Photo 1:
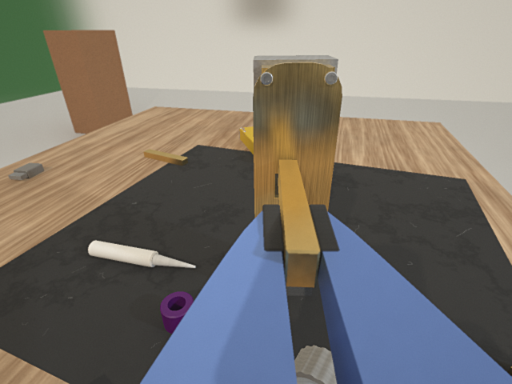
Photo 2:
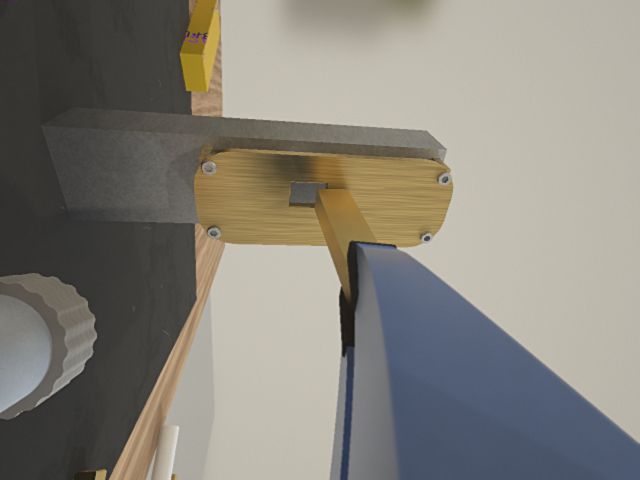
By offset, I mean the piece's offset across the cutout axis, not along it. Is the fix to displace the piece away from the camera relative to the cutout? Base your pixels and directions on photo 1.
Yes

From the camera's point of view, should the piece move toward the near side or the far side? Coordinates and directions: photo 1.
Toward the far side.

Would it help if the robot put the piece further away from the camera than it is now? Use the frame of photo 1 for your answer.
Yes

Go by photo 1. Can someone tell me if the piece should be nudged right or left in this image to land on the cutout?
It should be nudged left.

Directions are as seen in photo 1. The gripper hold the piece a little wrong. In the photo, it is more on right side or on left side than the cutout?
Right side

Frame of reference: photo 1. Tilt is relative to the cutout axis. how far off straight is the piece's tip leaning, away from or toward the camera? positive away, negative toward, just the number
+5°

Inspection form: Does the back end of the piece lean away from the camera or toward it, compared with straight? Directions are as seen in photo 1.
The back end leans 5° toward the camera.

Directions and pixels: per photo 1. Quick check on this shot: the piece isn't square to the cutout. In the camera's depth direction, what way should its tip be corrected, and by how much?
Toward the camera, 5°
